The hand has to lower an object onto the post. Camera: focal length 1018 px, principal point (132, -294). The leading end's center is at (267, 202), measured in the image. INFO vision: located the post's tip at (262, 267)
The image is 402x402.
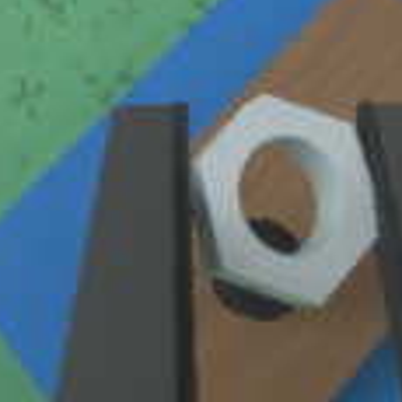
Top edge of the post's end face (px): (259, 218)
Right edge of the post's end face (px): (307, 267)
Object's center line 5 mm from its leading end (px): (281, 197)
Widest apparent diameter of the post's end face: 102 px
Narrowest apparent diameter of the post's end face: 88 px
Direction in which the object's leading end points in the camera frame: [-0.14, 0.50, 0.85]
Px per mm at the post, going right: 9.3
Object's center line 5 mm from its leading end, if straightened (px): (271, 197)
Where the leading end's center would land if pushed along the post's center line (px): (260, 210)
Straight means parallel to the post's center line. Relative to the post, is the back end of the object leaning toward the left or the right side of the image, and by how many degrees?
Toward the right side, 11 degrees
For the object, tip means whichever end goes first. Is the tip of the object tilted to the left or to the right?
The tip is tilted to the left.
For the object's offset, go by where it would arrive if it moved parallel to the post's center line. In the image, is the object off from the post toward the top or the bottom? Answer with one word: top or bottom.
top
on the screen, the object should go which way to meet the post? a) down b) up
a
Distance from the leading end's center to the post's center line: 5.6 mm
